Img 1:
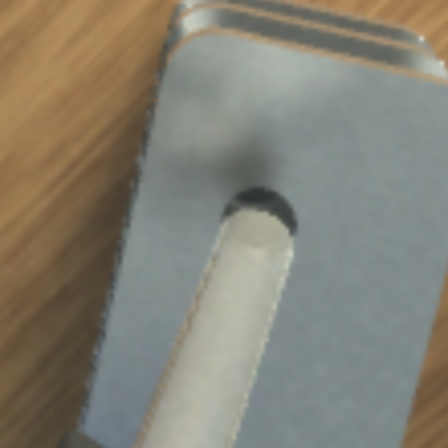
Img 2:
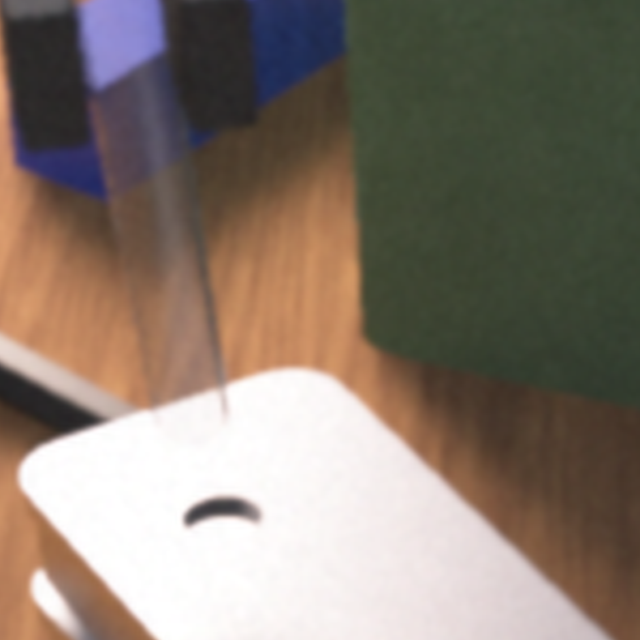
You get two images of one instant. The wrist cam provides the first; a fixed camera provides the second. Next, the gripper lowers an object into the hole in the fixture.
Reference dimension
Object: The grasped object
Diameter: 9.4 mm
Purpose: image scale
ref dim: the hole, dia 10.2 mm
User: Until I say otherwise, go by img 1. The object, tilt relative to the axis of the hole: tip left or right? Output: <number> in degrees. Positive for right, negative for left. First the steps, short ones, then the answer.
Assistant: Tip at (256, 241)
30 mm back along its center line: (195, 412)
If it were straight, that would be at (269, 357)
The difference has a component of 81.1 px left
At about 9.6 px/mm, that's 81.1 / 9.6 = 8.4 mm
Its back end leans asin(8.4 / 30) = 16° that way, so its tip points right
=> 16
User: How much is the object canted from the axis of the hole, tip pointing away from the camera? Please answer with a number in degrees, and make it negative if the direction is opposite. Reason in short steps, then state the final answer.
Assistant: Tip at (256, 241)
30 mm back along its center line: (195, 412)
If it were straight, that would be at (269, 357)
The difference has a component of 58.5 px away from the camera
At about 9.1 px/mm, that's 58.5 / 9.1 = 6.4 mm
Its back end leans asin(6.4 / 30) = 12° that way, so its tip points towards the camera
=> -12
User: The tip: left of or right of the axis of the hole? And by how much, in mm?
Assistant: Left, 0.5 mm
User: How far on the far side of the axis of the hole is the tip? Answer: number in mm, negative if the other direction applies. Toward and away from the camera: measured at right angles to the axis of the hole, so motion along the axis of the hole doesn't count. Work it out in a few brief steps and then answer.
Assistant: Img 1: tip at (256, 241), hole at (258, 223)
Img 2: tip at (191, 416), hole at (221, 517)
Let g be the gap along the axis, d the offset away from img 1's camera, and s the offset to the right in img 1
s ≈ -0.5 mm
In img 1 it looks 2.1 mm out along the axis: 0.37 g + 0.93 d = 2.1
In img 2 it looks 12.0 mm out along the axis: 0.82 g - 0.41 d + 0.4 s = 12.0
Solving: g = 13.4 mm, d = -3.1 mm
=> -3.1
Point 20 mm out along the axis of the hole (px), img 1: (266, 287)
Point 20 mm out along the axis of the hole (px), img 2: (210, 375)
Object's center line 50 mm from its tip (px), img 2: (143, 137)
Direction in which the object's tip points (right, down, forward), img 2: [0.02, 0.52, 0.85]
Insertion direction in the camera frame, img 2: [0.01, 0.79, 0.62]
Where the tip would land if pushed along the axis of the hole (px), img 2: (199, 510)
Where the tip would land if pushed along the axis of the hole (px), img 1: (252, 202)
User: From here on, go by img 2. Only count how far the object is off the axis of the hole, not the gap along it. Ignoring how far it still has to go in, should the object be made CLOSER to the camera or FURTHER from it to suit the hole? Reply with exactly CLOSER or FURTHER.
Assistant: CLOSER
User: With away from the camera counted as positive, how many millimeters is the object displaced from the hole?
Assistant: 1.9 mm
